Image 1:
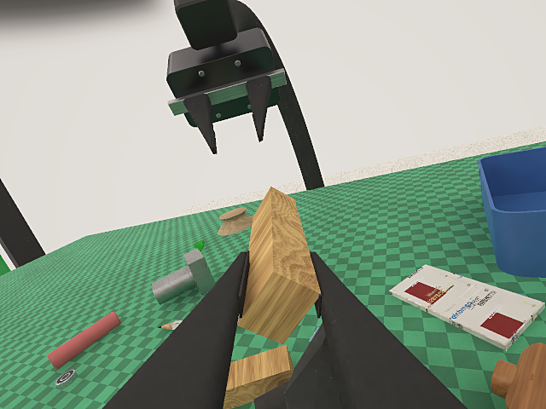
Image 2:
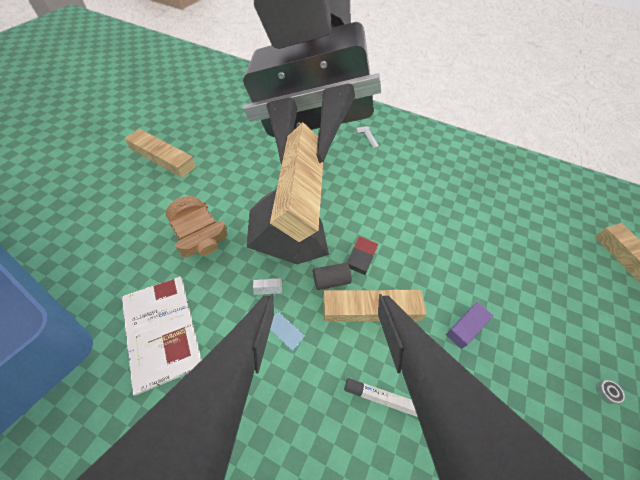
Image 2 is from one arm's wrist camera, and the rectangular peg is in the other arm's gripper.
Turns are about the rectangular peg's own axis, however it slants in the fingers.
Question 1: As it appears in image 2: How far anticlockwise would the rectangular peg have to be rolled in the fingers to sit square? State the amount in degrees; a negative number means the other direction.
-29
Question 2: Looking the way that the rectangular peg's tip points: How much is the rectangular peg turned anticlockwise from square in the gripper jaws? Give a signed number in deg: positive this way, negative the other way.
-29
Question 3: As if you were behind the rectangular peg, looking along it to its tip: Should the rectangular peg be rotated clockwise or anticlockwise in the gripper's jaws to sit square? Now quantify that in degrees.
anticlockwise, 29°
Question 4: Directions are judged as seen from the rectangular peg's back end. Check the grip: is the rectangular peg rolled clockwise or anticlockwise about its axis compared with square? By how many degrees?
clockwise, 29°
